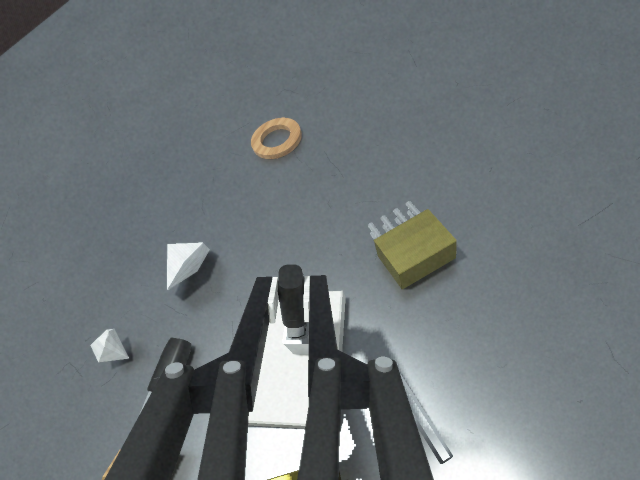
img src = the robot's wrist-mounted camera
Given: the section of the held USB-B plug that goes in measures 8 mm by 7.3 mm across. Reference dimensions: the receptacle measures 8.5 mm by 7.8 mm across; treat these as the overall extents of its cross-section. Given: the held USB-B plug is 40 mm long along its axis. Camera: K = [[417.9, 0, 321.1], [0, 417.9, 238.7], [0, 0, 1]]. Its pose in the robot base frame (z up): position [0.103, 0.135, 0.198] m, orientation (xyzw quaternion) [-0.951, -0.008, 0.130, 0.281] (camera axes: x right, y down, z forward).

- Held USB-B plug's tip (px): [296, 329]
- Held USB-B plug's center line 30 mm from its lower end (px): [291, 290]
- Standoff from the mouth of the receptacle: 1 mm
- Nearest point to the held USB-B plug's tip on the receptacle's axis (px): [297, 327]
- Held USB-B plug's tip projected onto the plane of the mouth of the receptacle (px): [297, 330]
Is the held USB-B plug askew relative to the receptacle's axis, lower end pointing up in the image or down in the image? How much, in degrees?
Down, 8.6 degrees
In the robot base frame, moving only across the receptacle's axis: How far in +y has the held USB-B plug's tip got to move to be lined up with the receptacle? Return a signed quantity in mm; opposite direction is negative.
+1
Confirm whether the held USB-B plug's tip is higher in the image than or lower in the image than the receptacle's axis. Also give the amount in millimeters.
Lower, 1 mm
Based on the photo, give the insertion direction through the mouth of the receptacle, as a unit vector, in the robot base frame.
[0.00, 0.00, -1.00]
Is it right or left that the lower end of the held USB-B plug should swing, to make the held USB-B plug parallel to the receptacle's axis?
Right
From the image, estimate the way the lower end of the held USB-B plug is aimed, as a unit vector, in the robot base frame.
[-0.21, -0.17, -0.96]
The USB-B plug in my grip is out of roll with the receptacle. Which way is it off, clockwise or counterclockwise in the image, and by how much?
Counterclockwise, by 7.7°.
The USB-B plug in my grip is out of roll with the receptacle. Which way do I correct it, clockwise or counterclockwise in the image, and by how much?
Clockwise, by 7.7°.
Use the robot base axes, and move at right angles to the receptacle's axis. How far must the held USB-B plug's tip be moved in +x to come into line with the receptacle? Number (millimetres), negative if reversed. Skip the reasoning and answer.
0
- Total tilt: 15.8 degrees
